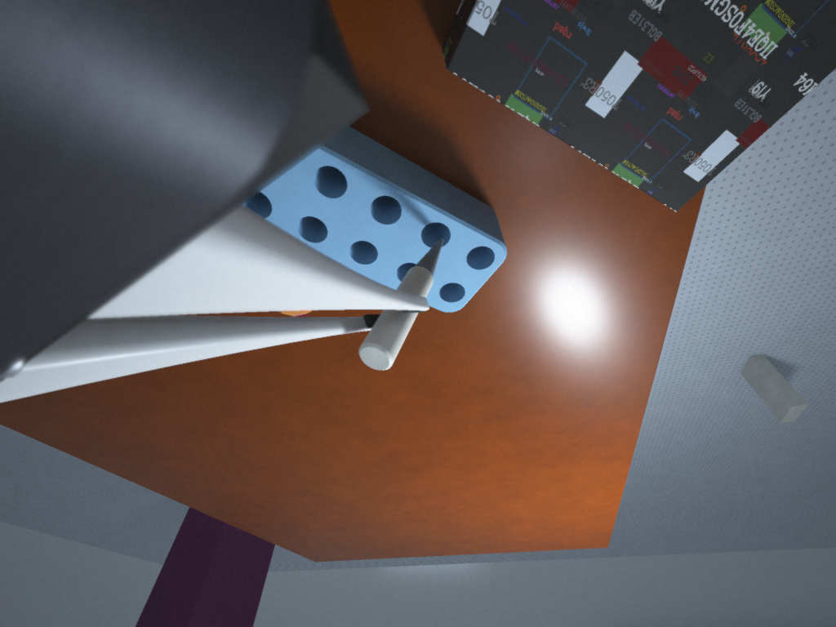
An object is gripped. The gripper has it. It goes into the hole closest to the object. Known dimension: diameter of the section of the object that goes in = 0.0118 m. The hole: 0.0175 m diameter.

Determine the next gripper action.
Swing the object's rear end 16 deg right and 7 deg farther from the camera, pivoting on its tip. Move the object 3.3 mm left and 2.1 mm closer to the camera. Then slide it straight in.
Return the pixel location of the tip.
[441, 239]
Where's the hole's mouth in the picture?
[435, 235]
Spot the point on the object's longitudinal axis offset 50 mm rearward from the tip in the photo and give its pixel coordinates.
[416, 285]
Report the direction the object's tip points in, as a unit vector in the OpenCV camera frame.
[0.30, -0.60, 0.75]
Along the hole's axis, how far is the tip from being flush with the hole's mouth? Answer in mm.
1.7 mm
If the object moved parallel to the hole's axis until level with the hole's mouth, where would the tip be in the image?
[441, 238]
